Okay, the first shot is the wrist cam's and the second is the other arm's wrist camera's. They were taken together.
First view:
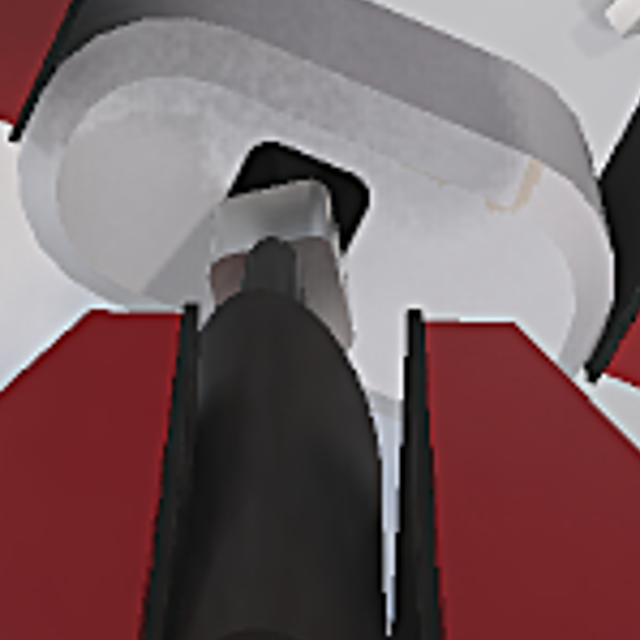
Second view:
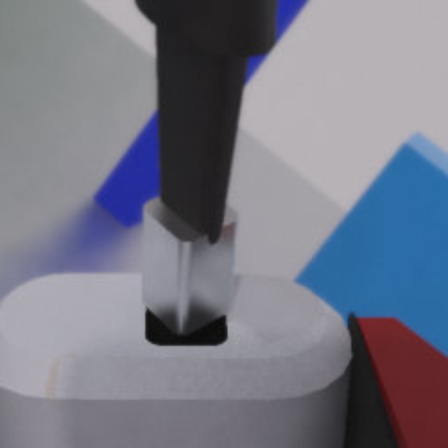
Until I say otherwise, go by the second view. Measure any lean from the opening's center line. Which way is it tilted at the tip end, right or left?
left
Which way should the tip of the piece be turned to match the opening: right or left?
Right
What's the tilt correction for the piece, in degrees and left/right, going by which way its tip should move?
2° right
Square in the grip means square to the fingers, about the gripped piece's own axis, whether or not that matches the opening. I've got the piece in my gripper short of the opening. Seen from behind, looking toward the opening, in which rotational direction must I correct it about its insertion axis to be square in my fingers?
Clockwise
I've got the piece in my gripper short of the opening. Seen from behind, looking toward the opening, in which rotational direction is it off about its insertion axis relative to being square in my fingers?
Counter-clockwise
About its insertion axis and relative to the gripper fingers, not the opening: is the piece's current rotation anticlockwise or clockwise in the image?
anticlockwise
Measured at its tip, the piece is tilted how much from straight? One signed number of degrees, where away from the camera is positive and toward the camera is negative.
+9°
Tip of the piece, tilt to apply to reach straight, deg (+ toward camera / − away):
9°
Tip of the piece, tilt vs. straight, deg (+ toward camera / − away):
-9°
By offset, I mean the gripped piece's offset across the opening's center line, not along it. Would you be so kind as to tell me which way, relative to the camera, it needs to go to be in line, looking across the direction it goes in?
Toward the camera
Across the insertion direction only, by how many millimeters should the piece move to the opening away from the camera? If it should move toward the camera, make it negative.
-1.4 mm
